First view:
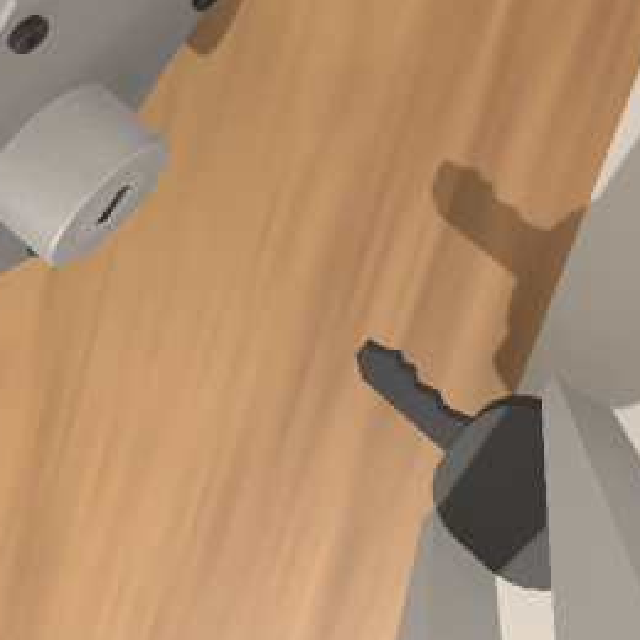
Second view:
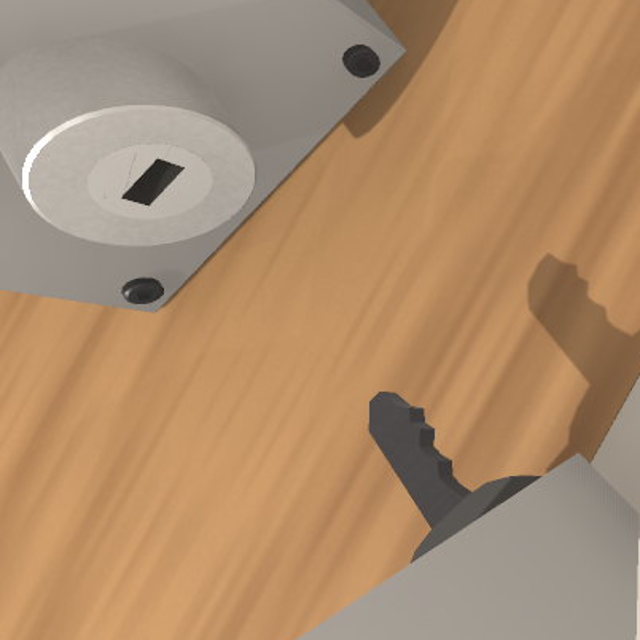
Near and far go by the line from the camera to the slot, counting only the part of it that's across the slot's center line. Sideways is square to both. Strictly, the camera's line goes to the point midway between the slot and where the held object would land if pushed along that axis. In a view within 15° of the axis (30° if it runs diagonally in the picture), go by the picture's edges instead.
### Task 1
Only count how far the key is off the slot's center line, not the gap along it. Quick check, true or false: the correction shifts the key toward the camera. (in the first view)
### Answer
True
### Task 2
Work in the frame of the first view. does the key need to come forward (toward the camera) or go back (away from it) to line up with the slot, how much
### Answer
forward, 5.9 mm
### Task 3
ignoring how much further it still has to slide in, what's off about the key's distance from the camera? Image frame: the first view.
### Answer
it's too far
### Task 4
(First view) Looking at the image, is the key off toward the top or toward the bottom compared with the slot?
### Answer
It's off toward the top of the image.
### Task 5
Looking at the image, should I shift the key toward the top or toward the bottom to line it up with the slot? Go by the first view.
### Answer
Shift it toward the bottom of the image.
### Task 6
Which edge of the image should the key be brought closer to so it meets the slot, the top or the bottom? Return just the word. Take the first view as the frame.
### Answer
bottom
